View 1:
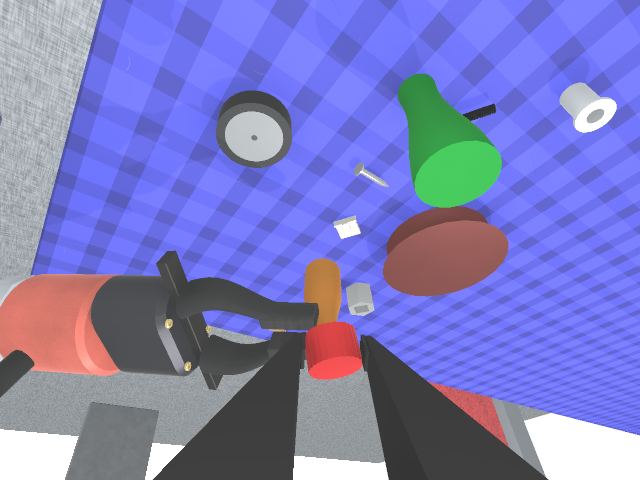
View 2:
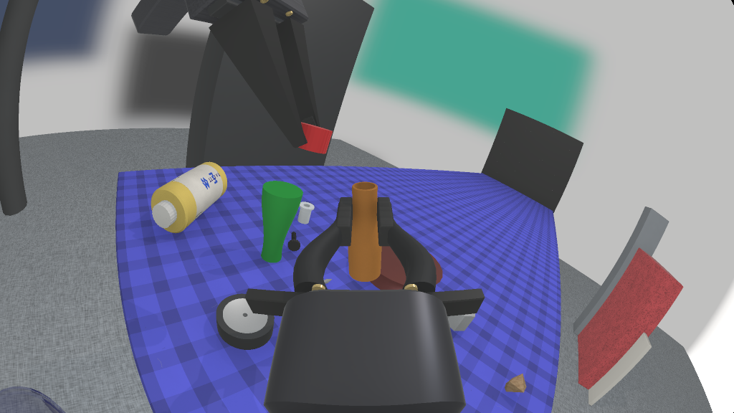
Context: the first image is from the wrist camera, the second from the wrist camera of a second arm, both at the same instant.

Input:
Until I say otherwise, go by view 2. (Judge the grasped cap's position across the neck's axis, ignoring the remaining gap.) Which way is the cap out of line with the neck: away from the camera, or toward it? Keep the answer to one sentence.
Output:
It is out of line away from the camera.
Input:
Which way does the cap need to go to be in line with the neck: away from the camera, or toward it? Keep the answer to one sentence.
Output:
It needs to go toward the camera.
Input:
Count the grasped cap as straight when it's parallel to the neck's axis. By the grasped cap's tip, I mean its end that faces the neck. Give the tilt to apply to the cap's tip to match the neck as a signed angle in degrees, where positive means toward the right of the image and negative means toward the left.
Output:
+19°
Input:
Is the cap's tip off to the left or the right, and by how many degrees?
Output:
The left, 19°
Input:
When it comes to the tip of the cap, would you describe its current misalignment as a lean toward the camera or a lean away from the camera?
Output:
Toward
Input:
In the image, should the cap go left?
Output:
No
